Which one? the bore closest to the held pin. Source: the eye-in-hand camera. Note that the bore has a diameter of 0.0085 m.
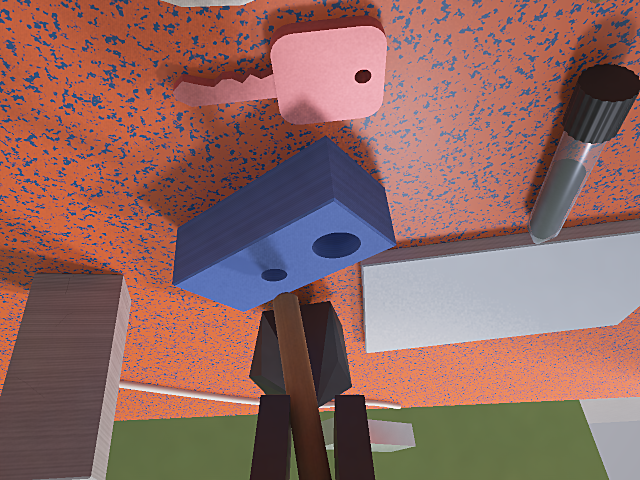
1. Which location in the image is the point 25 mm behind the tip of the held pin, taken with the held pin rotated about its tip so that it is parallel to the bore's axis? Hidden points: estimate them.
(288, 375)
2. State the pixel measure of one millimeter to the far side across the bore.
1.5
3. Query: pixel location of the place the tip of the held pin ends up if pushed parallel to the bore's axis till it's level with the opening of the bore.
(283, 278)
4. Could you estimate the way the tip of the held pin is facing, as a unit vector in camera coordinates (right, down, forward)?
[-0.18, -0.78, 0.60]
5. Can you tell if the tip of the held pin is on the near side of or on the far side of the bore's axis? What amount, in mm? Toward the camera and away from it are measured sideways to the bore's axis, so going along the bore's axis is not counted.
3 mm to the far side
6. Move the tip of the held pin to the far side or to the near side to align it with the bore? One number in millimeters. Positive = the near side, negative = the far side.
3
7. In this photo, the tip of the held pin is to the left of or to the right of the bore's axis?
Right
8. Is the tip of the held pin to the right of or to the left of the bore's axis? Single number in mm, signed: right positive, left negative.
3
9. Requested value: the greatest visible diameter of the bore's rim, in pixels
27
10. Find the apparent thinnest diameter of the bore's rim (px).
13
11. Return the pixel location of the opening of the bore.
(274, 275)
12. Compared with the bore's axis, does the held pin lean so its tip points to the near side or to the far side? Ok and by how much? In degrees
5° to the far side
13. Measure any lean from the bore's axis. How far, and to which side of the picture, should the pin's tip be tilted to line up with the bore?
6° to the right
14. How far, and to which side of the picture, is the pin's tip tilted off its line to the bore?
6° to the left
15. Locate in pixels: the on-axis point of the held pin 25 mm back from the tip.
(297, 372)
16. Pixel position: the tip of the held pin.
(284, 296)
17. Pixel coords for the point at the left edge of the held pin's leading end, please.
(276, 297)
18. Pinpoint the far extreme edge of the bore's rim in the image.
(274, 281)
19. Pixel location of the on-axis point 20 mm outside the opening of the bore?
(276, 335)
